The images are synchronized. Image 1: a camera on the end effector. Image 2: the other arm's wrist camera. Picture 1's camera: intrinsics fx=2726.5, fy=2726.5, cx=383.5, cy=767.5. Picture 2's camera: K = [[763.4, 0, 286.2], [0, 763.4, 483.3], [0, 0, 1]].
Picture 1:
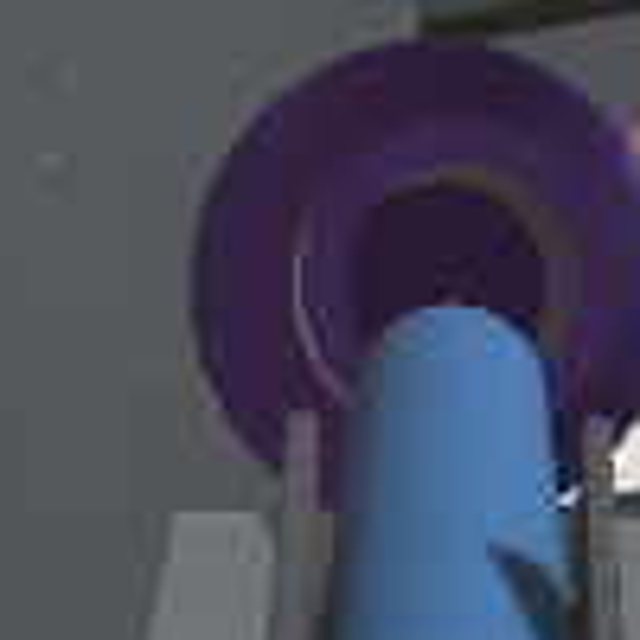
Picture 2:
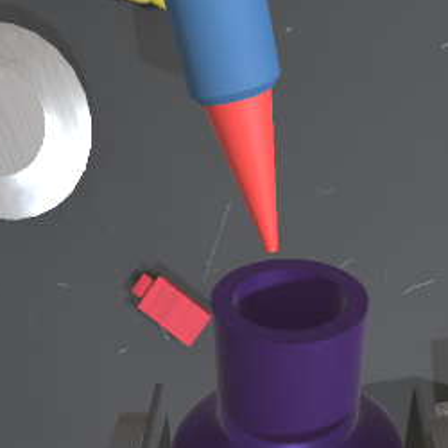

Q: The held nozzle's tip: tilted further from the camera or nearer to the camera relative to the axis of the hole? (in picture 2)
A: Nearer
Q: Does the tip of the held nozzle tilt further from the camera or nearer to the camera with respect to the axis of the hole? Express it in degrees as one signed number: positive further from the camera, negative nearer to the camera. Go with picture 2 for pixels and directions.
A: -7
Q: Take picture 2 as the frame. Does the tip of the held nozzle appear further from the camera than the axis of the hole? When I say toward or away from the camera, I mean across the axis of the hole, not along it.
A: Yes
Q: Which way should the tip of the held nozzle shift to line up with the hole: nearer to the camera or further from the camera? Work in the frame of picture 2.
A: Nearer
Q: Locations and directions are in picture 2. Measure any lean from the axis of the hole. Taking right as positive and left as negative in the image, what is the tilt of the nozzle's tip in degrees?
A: 12°
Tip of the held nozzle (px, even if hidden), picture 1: [450, 321]
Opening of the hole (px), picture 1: [462, 282]
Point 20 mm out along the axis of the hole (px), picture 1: [491, 273]
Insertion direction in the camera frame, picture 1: [-0.05, -0.15, 0.99]
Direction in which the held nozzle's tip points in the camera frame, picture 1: [0.03, -0.37, 0.93]
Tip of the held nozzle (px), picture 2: [271, 249]
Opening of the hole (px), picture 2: [289, 298]
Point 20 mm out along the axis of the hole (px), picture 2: [291, 135]
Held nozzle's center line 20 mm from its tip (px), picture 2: [231, 70]
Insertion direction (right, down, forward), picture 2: [-0.01, 0.70, 0.71]
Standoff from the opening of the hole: 6 mm
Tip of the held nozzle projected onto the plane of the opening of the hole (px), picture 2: [272, 291]
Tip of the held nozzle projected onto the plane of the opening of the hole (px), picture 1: [443, 322]
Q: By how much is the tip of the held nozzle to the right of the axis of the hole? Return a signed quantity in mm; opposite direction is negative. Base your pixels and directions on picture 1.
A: -1
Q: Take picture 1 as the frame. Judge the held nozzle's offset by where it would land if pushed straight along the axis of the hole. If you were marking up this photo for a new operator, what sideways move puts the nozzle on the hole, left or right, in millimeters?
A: Right, 1 mm
